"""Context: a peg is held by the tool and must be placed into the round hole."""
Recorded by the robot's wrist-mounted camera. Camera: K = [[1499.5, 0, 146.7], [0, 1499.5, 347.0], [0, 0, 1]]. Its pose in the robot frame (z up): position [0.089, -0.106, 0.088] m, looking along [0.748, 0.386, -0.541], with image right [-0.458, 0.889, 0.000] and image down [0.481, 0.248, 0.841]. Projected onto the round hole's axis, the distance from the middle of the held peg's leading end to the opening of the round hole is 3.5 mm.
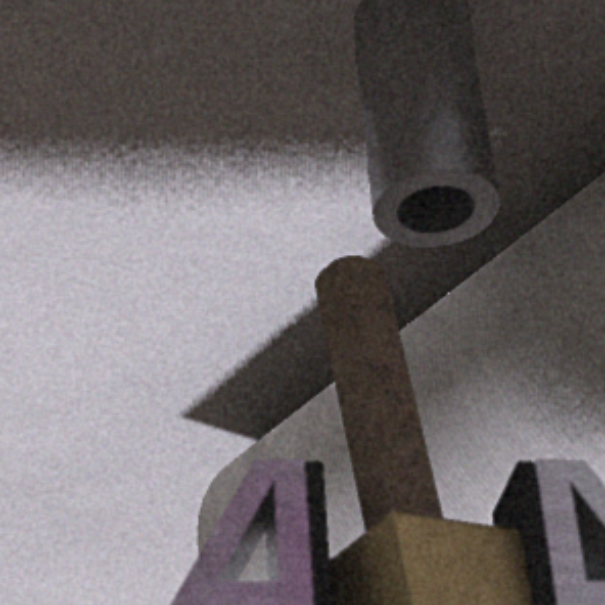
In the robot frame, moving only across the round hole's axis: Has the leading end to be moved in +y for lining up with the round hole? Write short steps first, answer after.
Move right ≈ 6.8 mm, along [-0.63, 0.78, 0.00]
Move away from the camera ≈ -1.3 mm, along [0.78, 0.63, 0.00]
y: 6.8 × 0.78 + -1.3 × 0.63 = 4.5 mm
Final answer: yes
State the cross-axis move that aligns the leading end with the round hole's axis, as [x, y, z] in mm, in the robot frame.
[-5.3, 4.5, 0.0]
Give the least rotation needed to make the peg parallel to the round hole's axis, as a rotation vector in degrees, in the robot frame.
[6, 3, 0]
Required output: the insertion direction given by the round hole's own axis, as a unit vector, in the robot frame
[0.00, 0.00, -1.00]
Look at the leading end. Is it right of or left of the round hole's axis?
left
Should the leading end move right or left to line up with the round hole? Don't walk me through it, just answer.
right
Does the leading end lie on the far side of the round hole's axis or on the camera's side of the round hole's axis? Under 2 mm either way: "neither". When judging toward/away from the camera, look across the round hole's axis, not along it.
neither
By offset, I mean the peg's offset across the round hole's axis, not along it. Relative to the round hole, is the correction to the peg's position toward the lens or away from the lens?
Toward the lens
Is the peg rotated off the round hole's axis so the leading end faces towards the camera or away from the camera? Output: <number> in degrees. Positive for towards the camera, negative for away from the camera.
+1
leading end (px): (347, 269)
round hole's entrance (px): (435, 209)
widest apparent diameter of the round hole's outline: 79 px
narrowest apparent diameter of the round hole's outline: 47 px
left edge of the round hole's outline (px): (396, 214)
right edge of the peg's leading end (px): (370, 264)
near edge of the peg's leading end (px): (345, 256)
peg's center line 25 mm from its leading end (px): (416, 581)
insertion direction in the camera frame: [0.00, -0.84, 0.54]
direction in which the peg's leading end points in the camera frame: [-0.11, -0.84, 0.54]
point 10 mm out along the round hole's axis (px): (450, 323)
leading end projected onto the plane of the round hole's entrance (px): (344, 231)
